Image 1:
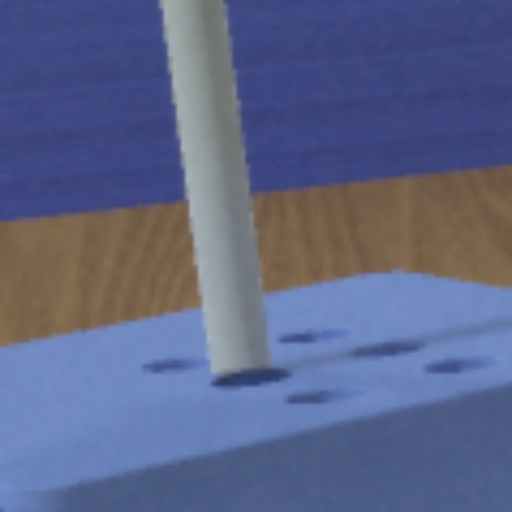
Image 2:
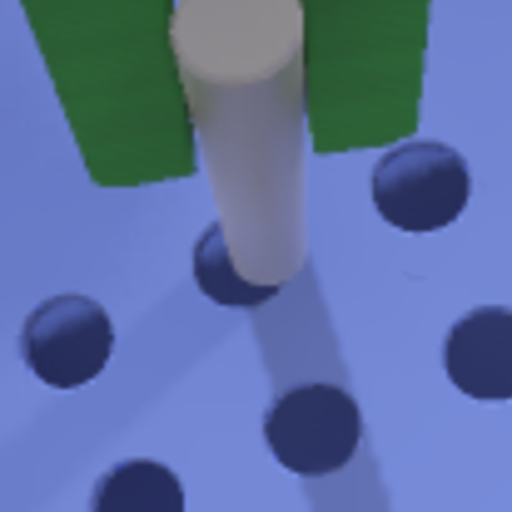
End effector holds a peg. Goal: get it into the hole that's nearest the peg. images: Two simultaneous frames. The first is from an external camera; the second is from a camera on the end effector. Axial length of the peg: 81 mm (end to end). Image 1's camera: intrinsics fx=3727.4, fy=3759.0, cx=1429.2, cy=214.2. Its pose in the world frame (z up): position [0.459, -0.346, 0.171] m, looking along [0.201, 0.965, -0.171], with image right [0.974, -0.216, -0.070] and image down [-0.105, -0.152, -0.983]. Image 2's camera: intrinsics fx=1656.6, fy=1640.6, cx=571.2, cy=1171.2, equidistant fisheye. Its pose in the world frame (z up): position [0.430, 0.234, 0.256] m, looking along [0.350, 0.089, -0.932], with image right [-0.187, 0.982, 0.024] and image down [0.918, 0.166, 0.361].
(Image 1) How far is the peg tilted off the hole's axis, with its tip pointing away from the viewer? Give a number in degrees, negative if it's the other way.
-7.2
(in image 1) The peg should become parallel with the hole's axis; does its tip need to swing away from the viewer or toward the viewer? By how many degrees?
Away, 7.2°
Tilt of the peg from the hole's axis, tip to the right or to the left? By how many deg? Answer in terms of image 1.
Right, 0.4°
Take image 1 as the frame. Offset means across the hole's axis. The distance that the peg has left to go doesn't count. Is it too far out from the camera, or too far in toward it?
Too far out from the camera, 3.2 mm.
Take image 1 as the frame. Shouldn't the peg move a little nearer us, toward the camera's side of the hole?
Yes
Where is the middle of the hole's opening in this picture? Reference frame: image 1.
x=252, y=378
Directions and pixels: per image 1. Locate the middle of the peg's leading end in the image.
x=242, y=371
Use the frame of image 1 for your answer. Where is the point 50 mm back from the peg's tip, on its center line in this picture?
x=195, y=18
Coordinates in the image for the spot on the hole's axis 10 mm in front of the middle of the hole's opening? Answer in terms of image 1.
x=243, y=308
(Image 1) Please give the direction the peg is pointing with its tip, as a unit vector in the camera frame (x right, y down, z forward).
[0.12, 0.99, 0.05]
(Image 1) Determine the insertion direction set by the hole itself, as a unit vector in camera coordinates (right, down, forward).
[0.07, 0.98, 0.17]
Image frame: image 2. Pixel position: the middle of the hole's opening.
x=240, y=261
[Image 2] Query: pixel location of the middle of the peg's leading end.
x=268, y=250
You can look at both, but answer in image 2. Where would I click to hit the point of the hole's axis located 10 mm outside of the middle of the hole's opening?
x=223, y=245
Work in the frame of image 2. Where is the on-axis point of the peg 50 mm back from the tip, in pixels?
x=252, y=140
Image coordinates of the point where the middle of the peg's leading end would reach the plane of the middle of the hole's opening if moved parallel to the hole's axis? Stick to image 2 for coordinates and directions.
x=269, y=251
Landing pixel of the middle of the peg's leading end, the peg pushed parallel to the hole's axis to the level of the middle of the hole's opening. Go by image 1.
x=243, y=375
